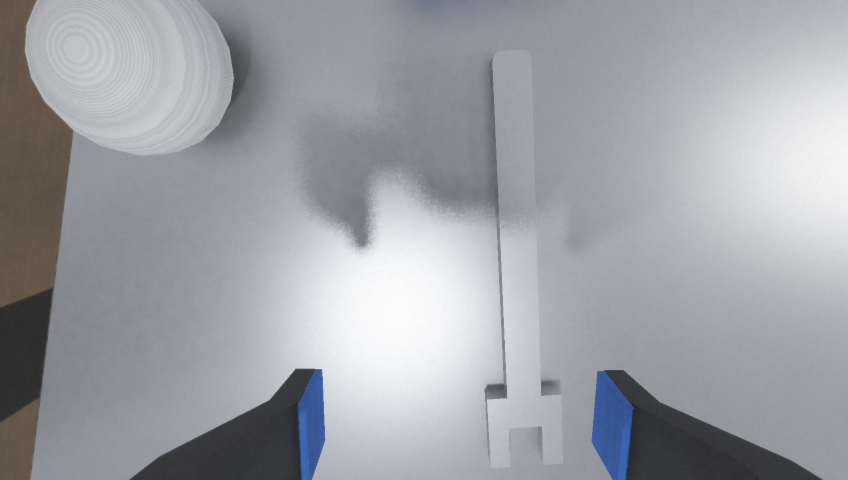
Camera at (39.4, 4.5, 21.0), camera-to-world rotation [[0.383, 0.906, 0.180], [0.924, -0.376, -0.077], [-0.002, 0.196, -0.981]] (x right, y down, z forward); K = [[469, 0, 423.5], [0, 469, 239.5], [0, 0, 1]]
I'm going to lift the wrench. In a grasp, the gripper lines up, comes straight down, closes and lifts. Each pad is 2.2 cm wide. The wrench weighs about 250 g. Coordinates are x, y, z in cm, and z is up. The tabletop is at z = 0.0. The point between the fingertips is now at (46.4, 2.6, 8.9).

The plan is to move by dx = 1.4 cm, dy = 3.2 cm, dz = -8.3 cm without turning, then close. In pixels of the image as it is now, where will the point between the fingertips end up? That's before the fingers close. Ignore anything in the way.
(522, 309)

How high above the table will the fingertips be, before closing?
0.6 cm

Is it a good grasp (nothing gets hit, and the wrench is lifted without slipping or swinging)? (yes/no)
yes

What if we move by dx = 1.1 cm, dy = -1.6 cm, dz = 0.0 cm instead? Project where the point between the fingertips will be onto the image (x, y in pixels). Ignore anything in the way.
(421, 455)
